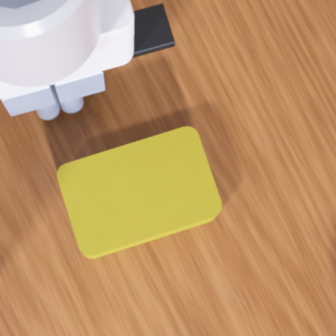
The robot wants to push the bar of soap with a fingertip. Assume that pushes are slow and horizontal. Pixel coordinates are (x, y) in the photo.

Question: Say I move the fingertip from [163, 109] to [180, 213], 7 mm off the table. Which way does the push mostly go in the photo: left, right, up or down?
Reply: down

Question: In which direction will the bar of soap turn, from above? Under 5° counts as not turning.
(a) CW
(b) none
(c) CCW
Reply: a
